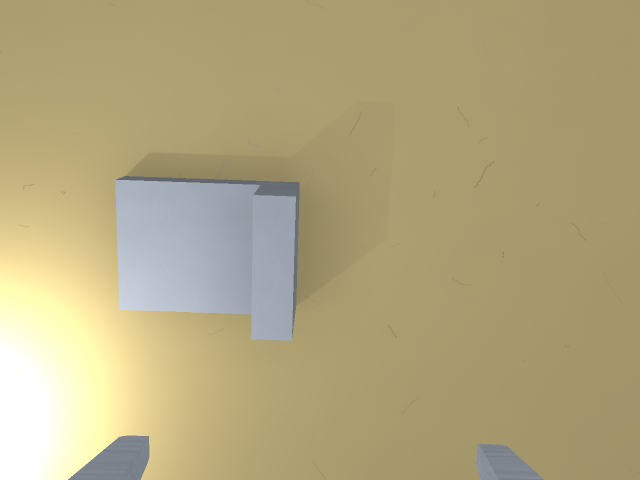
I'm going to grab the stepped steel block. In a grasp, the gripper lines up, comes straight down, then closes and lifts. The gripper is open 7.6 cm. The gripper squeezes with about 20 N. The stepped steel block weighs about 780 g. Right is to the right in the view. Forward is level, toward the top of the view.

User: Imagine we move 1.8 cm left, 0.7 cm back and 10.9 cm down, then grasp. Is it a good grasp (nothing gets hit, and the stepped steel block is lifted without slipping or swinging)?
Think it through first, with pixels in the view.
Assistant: Open fingertips: (177, 318) and (366, 323)
Their height above the table: 5.0 cm
Way in: clear.
Between the pads: nothing. They close 0.5 cm short of it.
Answer: No.

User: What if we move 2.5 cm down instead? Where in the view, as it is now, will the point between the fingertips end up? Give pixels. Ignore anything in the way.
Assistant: (314, 400)

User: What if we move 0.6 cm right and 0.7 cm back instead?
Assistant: (340, 476)

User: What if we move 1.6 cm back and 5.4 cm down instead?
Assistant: (315, 405)

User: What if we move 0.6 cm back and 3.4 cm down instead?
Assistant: (314, 406)

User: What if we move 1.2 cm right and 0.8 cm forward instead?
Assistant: (365, 417)
